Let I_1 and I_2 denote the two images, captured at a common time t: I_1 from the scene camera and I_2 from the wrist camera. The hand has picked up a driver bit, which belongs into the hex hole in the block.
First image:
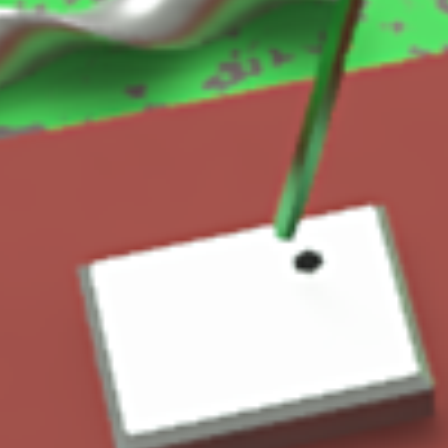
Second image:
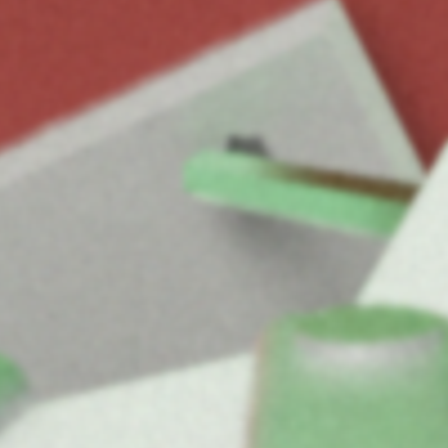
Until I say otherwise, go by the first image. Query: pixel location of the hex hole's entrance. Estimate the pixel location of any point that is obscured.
[308, 260]
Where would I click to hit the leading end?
[284, 236]
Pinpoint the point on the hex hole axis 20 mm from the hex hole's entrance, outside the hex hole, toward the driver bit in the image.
[296, 151]
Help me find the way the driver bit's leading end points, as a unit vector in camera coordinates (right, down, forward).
[-0.29, 0.72, 0.63]
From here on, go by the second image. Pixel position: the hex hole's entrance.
[245, 167]
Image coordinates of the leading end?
[205, 175]
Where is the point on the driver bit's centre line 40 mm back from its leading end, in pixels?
[392, 211]
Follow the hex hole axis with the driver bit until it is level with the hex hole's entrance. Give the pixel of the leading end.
[204, 166]
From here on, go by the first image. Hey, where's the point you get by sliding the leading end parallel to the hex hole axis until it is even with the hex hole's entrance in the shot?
[286, 256]
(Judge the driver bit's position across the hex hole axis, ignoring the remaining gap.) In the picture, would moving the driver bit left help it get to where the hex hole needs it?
No
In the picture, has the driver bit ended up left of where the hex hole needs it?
Yes
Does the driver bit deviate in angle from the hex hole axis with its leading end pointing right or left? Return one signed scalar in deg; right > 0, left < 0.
-15.0
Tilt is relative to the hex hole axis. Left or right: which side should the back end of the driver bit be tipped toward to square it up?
Left
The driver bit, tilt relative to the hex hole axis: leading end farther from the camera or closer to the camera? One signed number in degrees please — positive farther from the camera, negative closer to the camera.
-1.3
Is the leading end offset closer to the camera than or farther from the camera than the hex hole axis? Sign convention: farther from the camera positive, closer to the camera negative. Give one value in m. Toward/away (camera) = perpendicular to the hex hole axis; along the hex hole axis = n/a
+0.0010
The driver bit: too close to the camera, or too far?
Too far
